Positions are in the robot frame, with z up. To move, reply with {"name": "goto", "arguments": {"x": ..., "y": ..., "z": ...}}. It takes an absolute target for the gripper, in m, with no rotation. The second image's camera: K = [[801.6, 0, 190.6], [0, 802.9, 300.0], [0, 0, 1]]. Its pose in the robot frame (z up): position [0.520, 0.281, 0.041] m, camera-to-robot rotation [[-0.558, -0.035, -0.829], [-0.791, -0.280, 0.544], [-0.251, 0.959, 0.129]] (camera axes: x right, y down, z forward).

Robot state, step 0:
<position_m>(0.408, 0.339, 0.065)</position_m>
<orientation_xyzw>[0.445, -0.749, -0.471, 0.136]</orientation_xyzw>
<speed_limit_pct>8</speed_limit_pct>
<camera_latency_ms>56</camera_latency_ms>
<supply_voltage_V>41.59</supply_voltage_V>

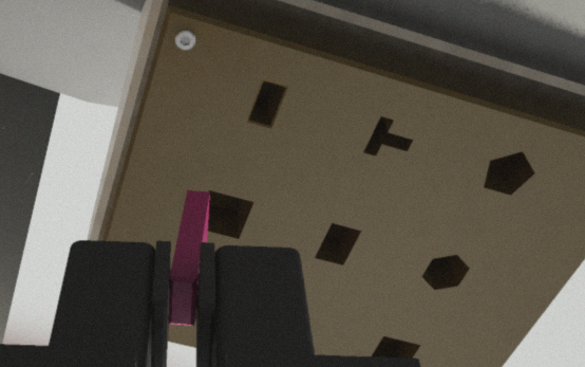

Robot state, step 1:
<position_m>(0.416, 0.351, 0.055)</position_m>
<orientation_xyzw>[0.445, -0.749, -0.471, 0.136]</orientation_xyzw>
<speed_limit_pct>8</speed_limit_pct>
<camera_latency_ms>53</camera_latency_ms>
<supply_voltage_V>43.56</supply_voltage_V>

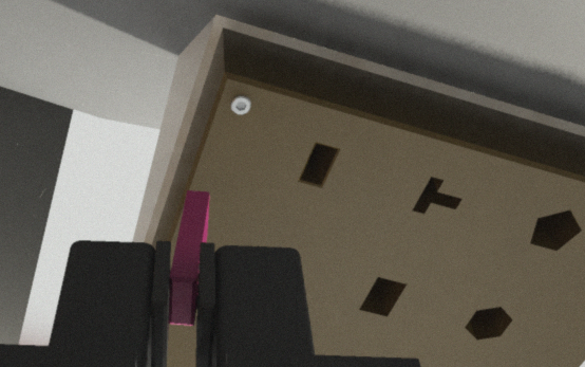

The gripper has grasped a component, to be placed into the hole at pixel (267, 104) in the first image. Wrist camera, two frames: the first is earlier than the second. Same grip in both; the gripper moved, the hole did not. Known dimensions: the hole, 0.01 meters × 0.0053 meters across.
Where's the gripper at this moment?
(0.416, 0.351, 0.055)
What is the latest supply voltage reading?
43.56 V
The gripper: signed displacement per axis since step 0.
(0.008, 0.012, -0.010)
